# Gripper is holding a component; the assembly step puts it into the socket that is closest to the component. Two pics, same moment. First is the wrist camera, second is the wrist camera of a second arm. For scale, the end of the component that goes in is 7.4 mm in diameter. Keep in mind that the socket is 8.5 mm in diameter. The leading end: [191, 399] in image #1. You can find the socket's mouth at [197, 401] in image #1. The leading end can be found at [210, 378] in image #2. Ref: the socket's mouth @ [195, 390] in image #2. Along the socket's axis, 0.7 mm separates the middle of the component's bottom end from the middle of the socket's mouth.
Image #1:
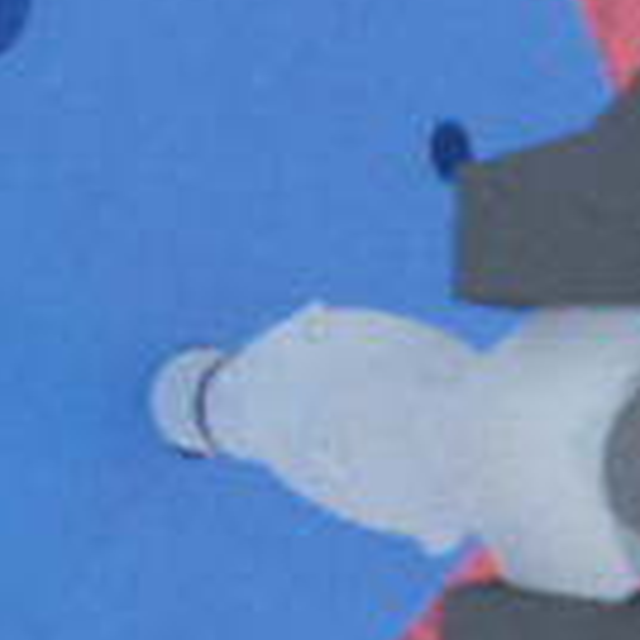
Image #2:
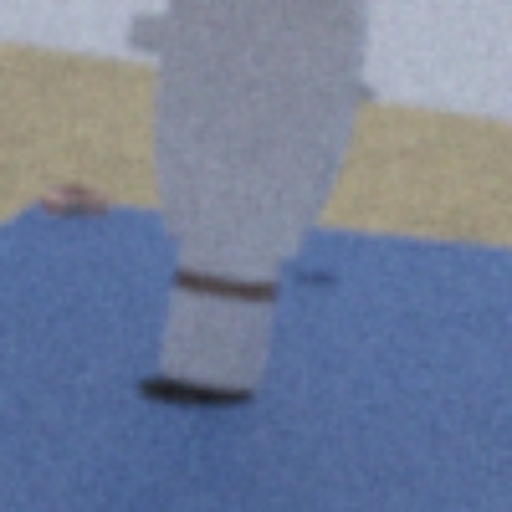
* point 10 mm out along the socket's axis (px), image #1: [288, 405]
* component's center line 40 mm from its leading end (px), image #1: [549, 445]
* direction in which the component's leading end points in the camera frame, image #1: [-0.47, -0.13, 0.87]
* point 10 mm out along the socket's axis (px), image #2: [201, 256]
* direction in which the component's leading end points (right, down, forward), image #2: [-0.17, 0.98, 0.13]
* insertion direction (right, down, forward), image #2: [-0.07, 0.96, 0.28]
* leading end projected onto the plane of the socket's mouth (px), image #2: [209, 388]
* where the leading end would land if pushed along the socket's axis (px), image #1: [185, 399]

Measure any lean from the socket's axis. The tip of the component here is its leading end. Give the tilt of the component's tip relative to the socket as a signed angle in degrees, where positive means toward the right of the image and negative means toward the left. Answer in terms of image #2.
-7°

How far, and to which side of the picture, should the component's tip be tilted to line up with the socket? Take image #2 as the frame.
7° to the right

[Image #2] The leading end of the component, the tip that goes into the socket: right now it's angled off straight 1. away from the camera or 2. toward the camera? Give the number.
2

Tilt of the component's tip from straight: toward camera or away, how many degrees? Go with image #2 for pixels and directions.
Toward, 8°

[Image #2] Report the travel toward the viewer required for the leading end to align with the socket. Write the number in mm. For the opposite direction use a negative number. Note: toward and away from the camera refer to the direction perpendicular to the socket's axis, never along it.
+0.6

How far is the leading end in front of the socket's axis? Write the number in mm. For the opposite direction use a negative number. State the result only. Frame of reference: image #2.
-0.6
